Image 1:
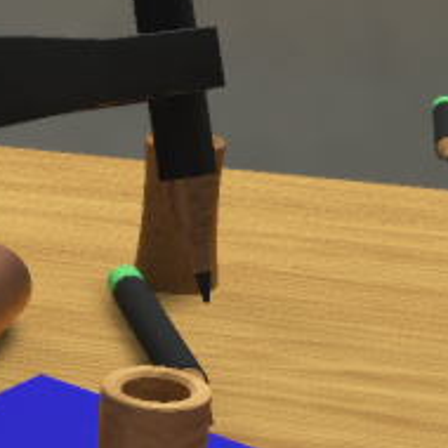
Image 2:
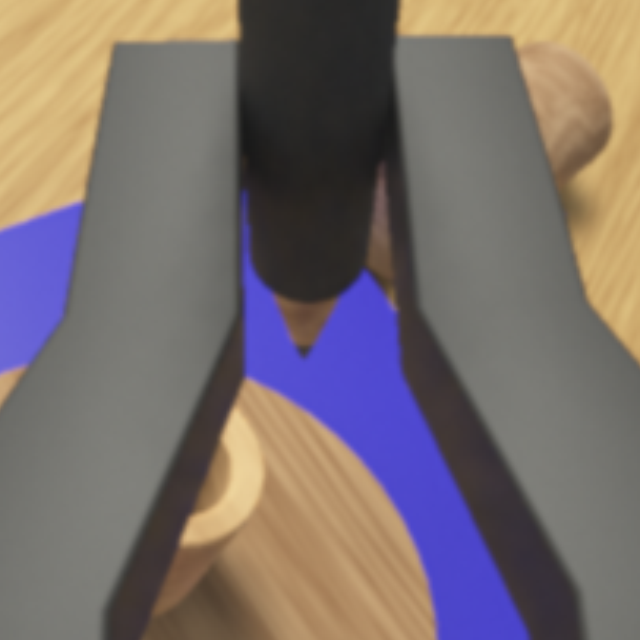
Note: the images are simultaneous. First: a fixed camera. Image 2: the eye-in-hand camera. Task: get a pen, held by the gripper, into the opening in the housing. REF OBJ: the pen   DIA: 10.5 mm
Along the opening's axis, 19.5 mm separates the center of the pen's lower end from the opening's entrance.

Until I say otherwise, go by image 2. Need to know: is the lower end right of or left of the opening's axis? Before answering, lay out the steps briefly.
Lower end at (303, 354), opening at (179, 460)
Gap along the axis ≈ 19.5 mm
Pushed straight in, it lands at (251, 431)
Its miss has a component of 71.5 px right
Scale that way ≈ 8.39 px/mm
Offset = 71.5 / 8.39 = 8.5 mm
=> right
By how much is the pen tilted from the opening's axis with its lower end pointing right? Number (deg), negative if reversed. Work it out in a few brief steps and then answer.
Lower end at (303, 354)
50 mm back along its center line: (316, 54)
If it were straight, that would be at (520, 23)
The difference has a component of 202.0 px left
At about 13.45 px/mm, that's 202.0 / 13.45 = 15.0 mm
Its tail end leans asin(15.0 / 50) = 17° that way, so its lower end points right
=> 17
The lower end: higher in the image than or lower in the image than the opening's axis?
higher
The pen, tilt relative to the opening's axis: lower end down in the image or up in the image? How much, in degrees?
6° up
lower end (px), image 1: (206, 303)
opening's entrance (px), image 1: (156, 386)
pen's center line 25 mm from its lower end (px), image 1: (186, 165)
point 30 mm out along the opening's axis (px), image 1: (167, 234)
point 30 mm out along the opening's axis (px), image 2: (253, 335)
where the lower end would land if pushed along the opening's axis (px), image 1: (199, 402)
